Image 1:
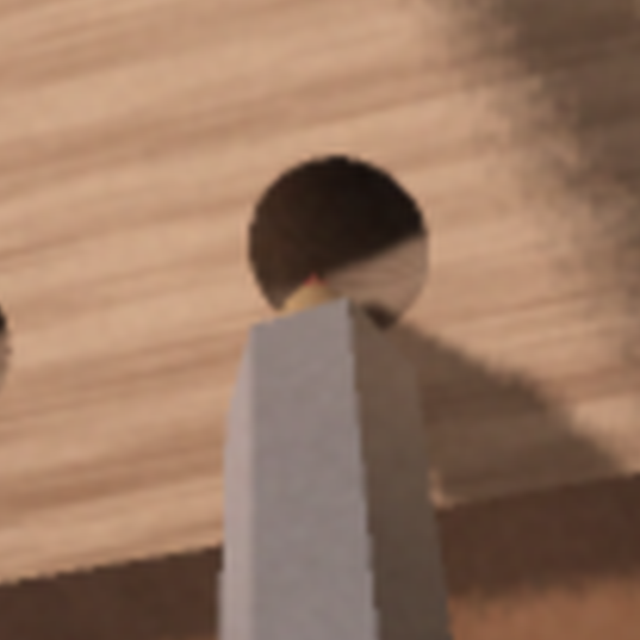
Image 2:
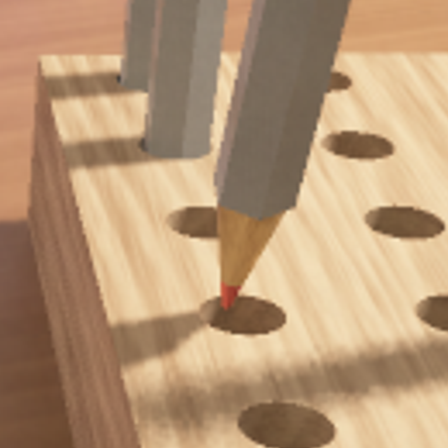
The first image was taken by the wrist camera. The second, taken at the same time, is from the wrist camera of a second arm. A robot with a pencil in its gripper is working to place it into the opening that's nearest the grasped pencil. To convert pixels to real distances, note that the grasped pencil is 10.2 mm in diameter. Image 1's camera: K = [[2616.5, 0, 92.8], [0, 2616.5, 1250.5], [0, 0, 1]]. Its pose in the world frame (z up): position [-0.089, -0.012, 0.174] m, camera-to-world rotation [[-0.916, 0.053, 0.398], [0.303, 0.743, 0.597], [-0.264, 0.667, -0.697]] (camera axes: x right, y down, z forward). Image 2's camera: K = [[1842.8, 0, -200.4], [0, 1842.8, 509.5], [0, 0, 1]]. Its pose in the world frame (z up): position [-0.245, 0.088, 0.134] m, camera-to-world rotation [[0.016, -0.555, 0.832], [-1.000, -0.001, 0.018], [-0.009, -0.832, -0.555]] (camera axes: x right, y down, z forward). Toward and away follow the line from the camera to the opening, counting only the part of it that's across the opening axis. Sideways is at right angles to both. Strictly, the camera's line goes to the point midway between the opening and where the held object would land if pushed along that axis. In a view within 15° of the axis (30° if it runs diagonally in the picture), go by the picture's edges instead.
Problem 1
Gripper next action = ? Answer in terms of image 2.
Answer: Tilt the pencil's back end 5 degrees left and 13 degrees to the far side, pivoting on its leading end. Move the pencil 2.0 mm right and 1.4 mm to the near side. Then guide it straight in.
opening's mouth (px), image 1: (338, 250)
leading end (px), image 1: (313, 286)
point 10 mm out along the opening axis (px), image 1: (301, 324)
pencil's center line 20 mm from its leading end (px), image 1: (320, 412)
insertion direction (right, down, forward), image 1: [0.26, -0.67, 0.70]
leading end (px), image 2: (226, 305)
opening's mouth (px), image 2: (242, 314)
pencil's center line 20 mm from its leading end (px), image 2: (258, 172)
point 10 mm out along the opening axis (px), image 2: (252, 239)
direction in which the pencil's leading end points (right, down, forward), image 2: [-0.02, 0.68, 0.74]
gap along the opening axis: 0.3 mm
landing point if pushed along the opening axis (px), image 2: (225, 307)
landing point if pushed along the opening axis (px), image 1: (314, 284)
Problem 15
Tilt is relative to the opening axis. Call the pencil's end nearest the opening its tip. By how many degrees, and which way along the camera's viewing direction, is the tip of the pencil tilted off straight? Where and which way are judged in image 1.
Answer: 10° away from the camera
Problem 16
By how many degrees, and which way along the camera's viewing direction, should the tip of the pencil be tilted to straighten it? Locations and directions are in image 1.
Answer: 10° toward the camera
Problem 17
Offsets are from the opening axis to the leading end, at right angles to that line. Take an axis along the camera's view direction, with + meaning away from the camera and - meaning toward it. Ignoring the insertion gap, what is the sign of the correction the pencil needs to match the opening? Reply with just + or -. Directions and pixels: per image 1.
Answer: -
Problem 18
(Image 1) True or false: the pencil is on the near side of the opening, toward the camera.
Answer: False
